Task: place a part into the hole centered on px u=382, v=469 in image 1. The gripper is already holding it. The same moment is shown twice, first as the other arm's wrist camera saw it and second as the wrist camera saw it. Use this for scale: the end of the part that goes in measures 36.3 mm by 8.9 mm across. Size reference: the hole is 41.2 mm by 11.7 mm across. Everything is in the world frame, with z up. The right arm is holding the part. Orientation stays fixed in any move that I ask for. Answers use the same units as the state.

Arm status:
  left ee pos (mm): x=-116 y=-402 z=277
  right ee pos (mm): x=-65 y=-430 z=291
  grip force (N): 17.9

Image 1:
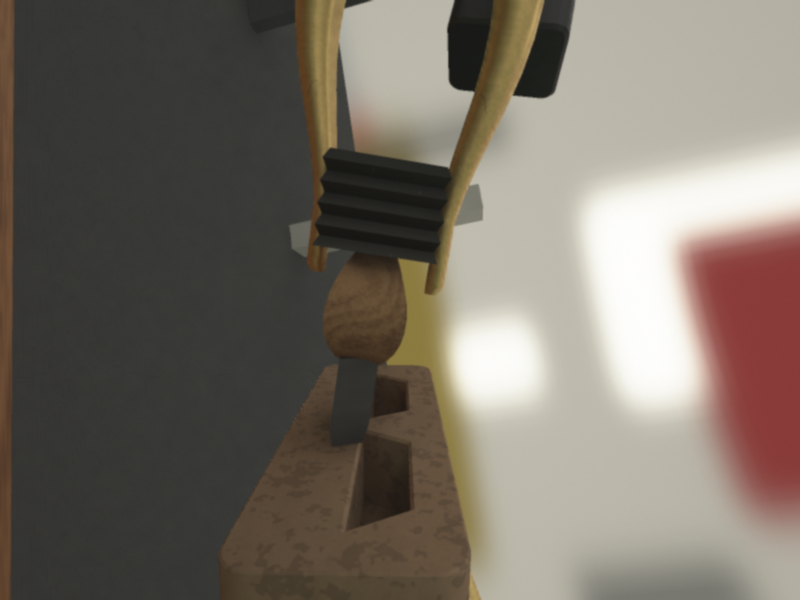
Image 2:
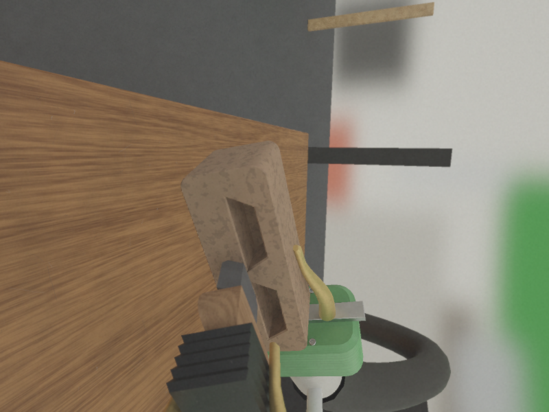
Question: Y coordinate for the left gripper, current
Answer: -402 mm
